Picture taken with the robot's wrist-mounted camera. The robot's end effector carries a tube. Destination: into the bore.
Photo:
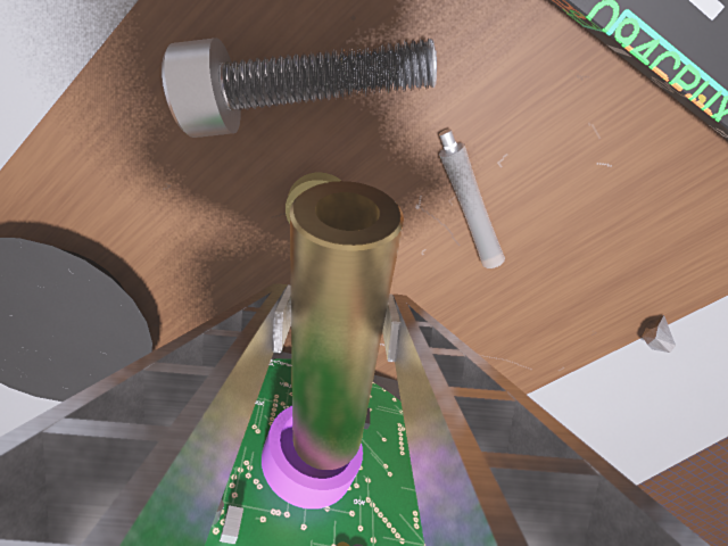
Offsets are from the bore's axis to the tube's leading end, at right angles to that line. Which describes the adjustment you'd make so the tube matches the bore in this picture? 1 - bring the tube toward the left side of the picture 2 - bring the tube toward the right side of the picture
1
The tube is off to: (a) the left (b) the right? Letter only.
b
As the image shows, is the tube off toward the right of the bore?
Yes
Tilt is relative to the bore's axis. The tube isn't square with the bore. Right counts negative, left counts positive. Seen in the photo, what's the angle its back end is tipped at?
10°
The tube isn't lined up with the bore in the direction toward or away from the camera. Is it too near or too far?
Too far
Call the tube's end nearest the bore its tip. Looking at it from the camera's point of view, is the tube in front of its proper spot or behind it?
behind
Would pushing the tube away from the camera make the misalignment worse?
Yes
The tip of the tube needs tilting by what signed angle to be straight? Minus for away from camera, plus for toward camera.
+14°
